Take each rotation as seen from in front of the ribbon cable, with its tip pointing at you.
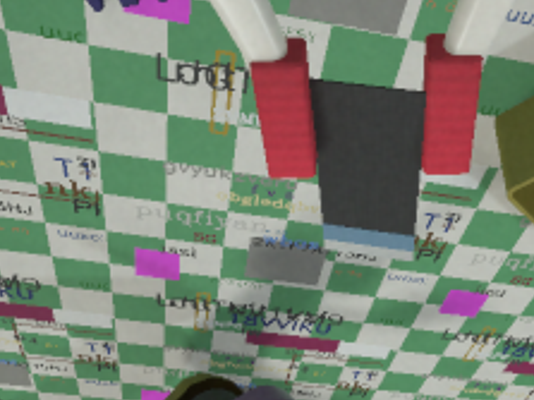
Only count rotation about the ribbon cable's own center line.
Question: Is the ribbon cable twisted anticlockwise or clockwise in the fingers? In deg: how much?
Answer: 11° anticlockwise
